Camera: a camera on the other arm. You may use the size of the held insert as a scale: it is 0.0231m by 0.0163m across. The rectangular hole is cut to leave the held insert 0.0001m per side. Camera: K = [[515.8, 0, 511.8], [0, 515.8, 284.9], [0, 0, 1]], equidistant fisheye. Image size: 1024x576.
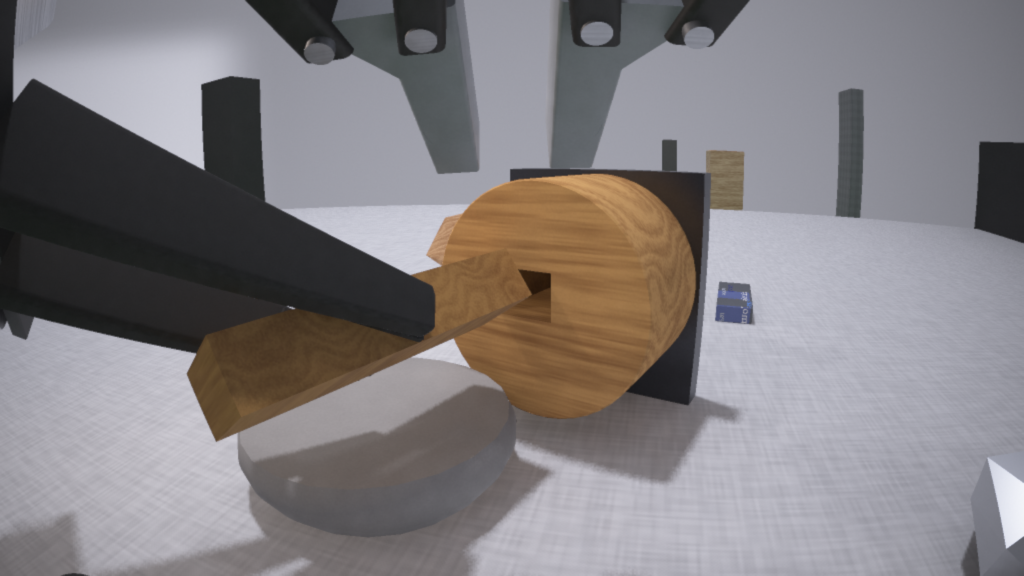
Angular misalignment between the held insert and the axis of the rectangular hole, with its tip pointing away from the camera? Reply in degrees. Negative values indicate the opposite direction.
0

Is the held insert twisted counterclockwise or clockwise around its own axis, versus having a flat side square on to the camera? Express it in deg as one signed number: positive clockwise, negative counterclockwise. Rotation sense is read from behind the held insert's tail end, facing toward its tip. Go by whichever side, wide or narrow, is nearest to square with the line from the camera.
-11

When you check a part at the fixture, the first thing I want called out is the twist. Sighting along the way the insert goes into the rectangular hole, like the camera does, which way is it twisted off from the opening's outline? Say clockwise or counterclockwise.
counterclockwise

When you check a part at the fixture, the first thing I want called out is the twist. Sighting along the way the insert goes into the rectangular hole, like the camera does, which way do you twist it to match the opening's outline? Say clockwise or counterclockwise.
clockwise
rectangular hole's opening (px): x=520, y=293
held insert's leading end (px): x=494, y=288
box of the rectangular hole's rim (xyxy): [491, 265, 551, 322]
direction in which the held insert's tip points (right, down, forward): [0.57, -0.22, 0.79]
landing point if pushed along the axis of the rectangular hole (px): x=513, y=280
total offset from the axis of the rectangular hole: 0.0048 m
